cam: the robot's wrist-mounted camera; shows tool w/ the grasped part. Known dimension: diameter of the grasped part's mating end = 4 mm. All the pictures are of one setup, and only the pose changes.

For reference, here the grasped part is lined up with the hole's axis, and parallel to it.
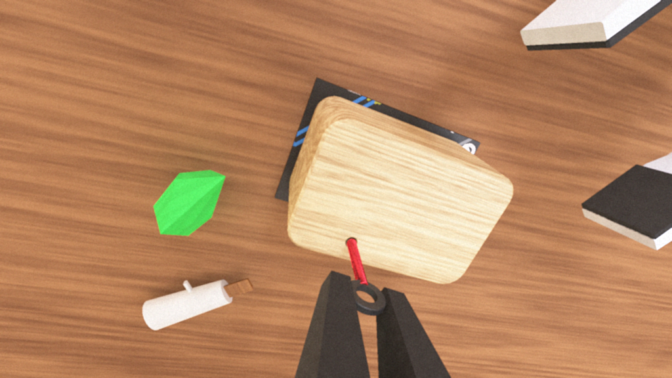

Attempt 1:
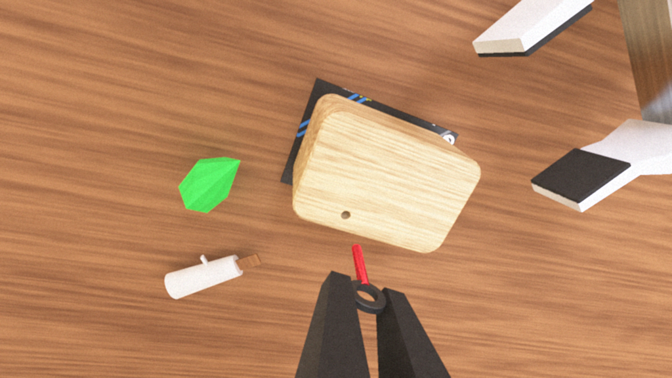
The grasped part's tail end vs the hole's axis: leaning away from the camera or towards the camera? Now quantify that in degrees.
Towards, 6 deg

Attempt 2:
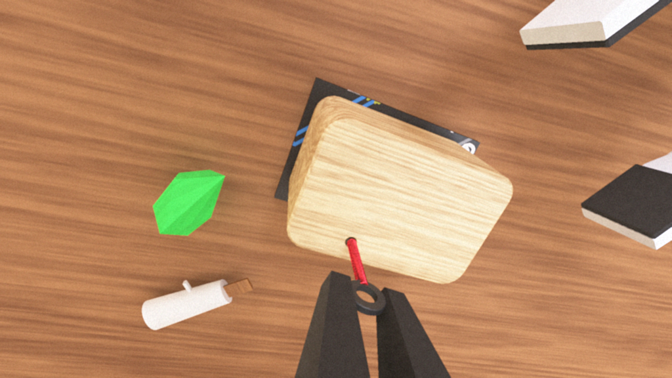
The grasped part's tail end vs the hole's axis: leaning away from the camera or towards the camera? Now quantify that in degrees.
0 deg

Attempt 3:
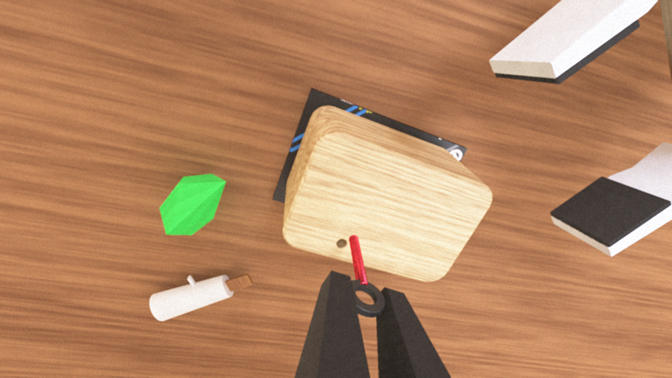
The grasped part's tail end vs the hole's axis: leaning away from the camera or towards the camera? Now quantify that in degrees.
Away, 3 deg

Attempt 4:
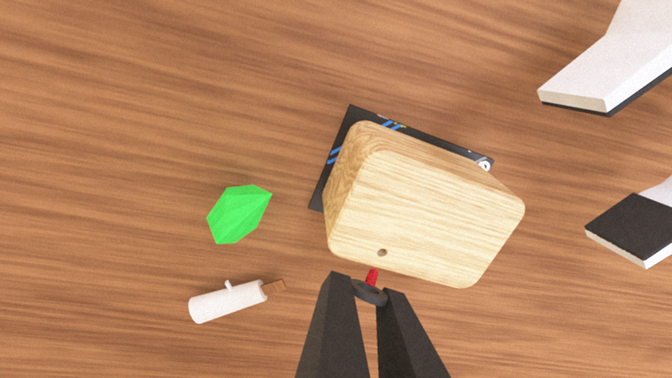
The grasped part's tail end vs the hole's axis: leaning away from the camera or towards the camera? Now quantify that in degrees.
Towards, 32 deg

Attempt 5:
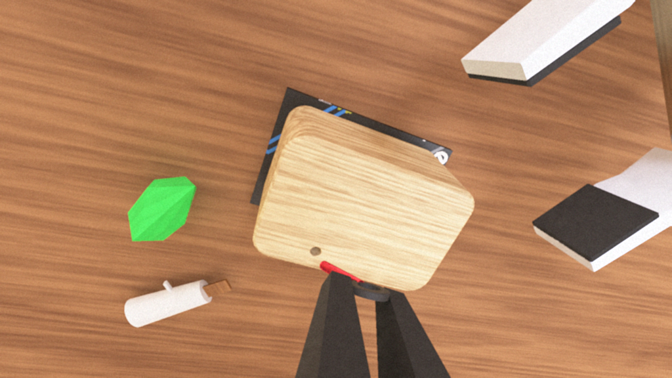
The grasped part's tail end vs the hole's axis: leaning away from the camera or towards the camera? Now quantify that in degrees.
Towards, 21 deg

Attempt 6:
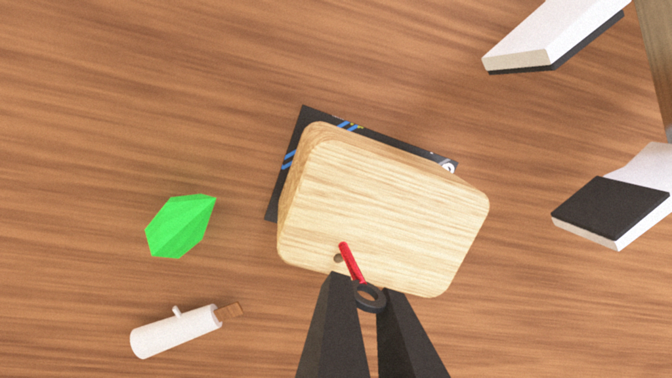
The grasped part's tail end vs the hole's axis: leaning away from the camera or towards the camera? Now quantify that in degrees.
Away, 4 deg
